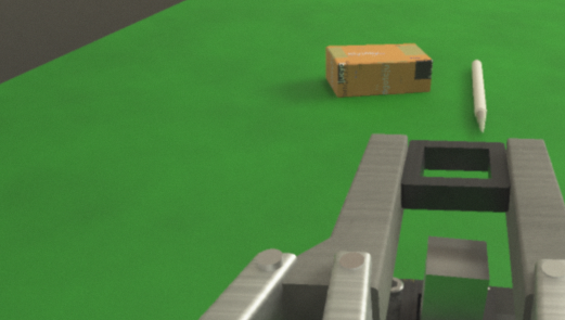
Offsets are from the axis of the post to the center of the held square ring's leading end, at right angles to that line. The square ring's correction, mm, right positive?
3.1 mm

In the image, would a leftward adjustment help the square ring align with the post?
No

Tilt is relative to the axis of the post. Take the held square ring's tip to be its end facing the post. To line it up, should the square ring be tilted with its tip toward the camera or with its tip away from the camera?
Tilt it 2.6° with its tip away from the camera.

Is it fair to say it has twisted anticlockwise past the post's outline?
No

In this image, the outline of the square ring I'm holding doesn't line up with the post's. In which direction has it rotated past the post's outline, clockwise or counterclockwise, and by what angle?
Clockwise, 1.5°.

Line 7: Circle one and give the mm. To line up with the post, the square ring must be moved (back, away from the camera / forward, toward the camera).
Forward, toward the camera, 14.2 mm
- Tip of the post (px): [457, 256]
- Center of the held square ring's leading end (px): [455, 185]
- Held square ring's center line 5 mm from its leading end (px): [456, 168]
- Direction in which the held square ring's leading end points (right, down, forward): [-0.01, 0.89, 0.45]
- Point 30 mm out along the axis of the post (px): [472, 152]
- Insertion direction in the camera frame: [-0.10, 0.87, 0.49]
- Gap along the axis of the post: 12.0 mm
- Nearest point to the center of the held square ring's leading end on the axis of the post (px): [463, 217]
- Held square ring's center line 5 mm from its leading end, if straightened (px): [457, 169]
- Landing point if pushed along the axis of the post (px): [450, 223]
